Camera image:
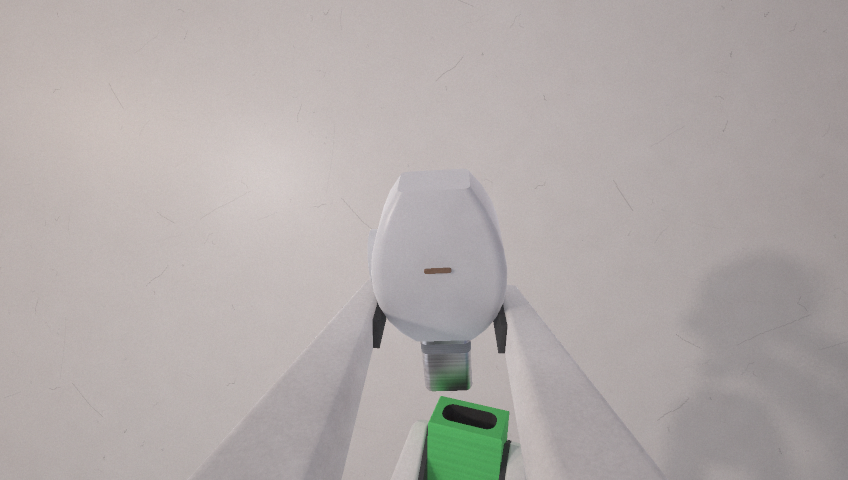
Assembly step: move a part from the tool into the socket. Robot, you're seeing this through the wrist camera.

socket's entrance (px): x=469, y=416
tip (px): x=448, y=384
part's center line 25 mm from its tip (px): x=443, y=317
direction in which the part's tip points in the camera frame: [0.08, 0.87, 0.48]
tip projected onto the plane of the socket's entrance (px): x=448, y=401
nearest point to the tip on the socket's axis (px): x=470, y=399
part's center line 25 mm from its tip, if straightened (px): x=450, y=311
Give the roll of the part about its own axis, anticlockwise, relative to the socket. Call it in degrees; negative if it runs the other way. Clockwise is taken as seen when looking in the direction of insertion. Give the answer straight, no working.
16
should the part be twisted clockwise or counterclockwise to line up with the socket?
clockwise
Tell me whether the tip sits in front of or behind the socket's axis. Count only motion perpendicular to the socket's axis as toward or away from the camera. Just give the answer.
behind
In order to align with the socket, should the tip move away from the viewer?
no
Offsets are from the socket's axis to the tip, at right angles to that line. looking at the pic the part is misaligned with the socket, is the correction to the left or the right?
to the right
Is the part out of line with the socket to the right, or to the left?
left
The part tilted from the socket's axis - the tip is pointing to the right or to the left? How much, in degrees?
right, 4°
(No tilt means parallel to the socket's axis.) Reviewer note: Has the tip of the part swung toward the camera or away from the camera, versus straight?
The tip has swung 7° away from the camera.
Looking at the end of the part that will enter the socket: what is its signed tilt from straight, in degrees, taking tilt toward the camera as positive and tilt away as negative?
-7°
